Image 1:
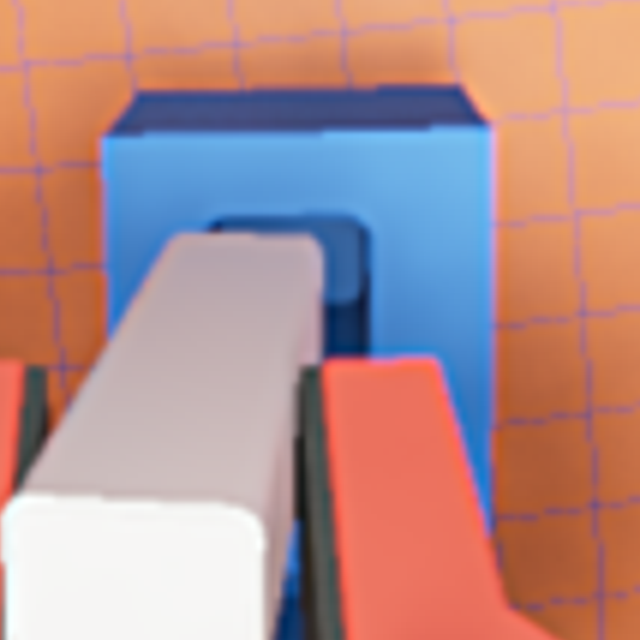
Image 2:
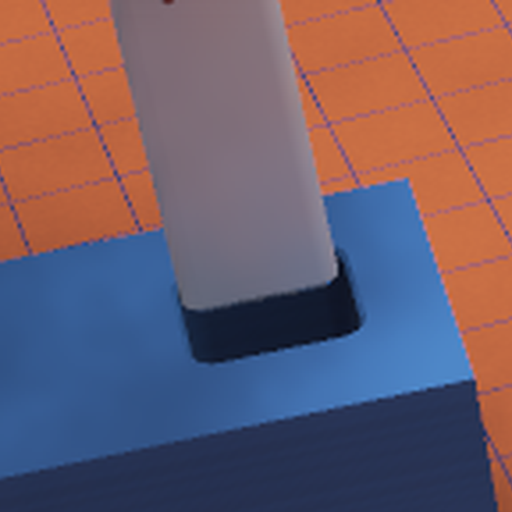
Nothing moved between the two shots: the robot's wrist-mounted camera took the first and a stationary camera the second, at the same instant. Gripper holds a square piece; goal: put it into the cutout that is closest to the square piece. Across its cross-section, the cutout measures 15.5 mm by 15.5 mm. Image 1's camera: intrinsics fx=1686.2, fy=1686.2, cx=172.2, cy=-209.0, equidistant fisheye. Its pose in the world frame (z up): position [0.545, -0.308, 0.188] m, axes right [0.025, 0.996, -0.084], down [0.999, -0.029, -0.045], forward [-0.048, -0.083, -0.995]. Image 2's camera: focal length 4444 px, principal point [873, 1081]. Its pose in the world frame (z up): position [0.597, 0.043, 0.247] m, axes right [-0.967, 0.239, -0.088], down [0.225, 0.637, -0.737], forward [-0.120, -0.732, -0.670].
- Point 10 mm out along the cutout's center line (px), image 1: [284, 327]
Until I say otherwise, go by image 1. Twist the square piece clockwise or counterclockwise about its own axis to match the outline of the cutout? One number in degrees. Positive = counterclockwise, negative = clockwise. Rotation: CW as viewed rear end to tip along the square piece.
1
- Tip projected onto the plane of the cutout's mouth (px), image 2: [258, 282]
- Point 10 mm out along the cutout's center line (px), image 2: [247, 207]
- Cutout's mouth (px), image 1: [286, 299]
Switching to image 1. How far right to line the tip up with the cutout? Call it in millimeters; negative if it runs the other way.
3.9
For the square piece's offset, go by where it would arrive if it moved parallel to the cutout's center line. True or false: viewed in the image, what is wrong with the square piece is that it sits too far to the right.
False
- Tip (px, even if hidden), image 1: [244, 307]
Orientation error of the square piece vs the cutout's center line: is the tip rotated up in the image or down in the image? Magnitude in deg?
Up, 1°
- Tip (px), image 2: [255, 266]
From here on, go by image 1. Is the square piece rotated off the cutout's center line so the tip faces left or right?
Right
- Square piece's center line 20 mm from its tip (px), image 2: [209, 67]
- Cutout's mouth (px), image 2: [267, 303]
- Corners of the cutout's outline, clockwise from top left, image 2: [173, 277], [338, 243], [364, 329], [194, 365]
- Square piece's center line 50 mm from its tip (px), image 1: [170, 513]
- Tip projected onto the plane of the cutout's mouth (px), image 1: [244, 302]
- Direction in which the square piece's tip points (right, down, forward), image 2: [0.12, 0.77, 0.63]
